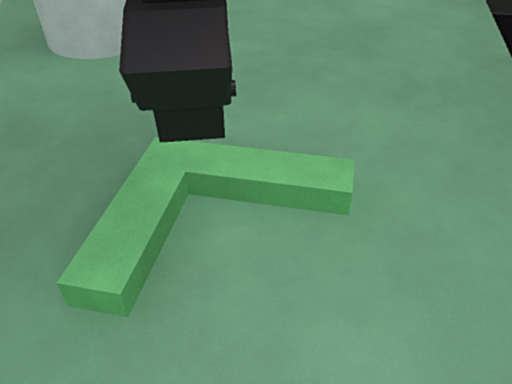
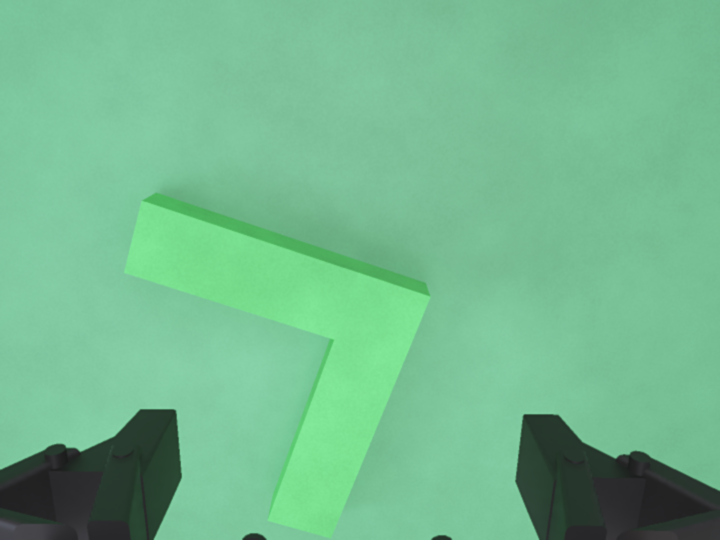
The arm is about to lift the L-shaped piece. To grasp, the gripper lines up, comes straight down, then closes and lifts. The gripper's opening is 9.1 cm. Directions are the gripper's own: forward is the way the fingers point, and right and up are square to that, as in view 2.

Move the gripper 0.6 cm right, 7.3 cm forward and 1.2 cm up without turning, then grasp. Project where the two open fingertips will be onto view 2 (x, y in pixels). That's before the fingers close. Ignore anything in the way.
[247, 304] and [488, 308]

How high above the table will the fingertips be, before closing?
-0.7 cm

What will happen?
A finger hits the L-shaped piece on the way in.

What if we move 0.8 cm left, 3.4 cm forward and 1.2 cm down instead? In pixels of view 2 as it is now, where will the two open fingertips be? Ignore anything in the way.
[187, 415] and [464, 418]

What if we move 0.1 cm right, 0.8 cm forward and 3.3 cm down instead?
[199, 524] and [504, 527]
